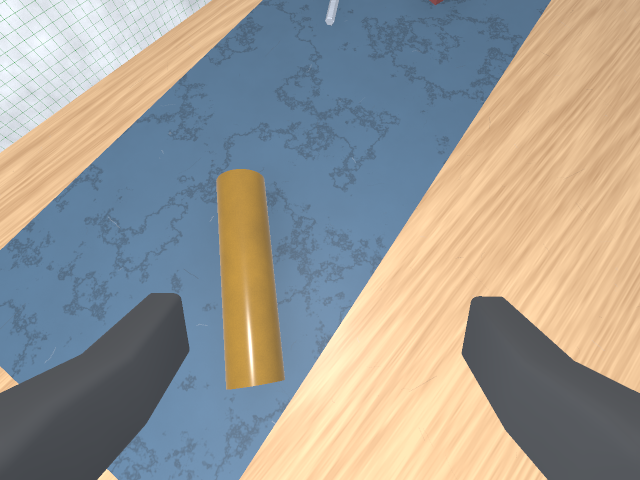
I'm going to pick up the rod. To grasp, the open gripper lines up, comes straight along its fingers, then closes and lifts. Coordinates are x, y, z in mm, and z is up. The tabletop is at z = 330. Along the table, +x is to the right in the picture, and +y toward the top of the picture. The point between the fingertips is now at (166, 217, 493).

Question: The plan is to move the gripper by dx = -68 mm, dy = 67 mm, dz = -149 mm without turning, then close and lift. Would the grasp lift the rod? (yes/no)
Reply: yes
